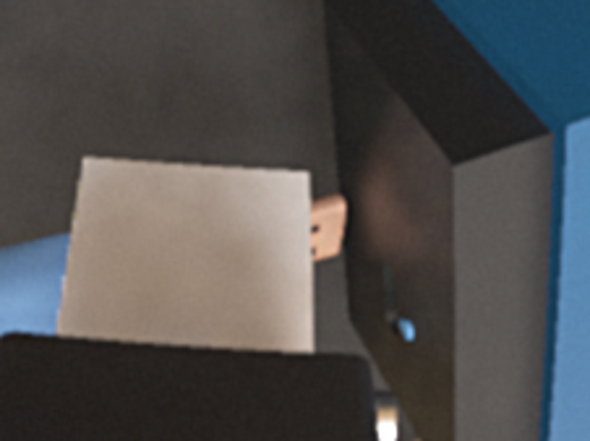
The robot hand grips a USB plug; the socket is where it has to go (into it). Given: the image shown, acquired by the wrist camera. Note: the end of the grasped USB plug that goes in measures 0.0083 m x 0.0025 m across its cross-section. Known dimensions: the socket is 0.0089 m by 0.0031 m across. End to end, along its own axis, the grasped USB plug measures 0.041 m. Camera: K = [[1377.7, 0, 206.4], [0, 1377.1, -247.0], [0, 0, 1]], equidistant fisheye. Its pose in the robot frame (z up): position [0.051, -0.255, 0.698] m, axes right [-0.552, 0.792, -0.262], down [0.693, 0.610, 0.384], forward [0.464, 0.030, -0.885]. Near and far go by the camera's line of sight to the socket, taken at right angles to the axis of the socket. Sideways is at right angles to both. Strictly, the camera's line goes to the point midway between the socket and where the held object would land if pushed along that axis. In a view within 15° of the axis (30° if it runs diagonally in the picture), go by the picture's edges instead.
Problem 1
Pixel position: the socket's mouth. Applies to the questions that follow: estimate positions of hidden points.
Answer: (390,300)
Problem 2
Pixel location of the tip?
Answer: (338,223)
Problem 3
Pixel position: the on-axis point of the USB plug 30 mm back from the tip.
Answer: (48,299)
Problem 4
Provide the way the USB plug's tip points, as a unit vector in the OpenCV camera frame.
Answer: [0.93, -0.14, 0.34]
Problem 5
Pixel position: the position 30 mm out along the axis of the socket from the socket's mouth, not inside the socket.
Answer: (92,389)
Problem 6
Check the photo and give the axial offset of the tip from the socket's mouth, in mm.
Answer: 2 mm
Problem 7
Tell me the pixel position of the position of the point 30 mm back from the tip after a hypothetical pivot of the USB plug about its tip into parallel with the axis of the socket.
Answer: (46,305)
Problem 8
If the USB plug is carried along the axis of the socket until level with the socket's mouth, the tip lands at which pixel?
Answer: (355,217)
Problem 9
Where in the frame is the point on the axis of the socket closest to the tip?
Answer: (373,306)
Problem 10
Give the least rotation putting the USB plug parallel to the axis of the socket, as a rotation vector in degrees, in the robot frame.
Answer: [1, 5, 5]
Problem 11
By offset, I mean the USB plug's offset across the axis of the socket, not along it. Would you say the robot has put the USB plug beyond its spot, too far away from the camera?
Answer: Yes
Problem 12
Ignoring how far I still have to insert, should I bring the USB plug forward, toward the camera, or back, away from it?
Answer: I should bring it forward.
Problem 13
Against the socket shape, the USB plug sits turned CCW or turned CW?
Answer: CW
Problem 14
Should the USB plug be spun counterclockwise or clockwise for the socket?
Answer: Counterclockwise
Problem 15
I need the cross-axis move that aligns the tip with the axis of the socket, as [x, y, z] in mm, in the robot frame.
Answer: [-0.1, 6.2, 7.4]
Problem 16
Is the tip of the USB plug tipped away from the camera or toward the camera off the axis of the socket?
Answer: away
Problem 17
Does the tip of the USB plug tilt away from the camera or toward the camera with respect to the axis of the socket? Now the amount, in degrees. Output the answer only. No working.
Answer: away, 7.2°
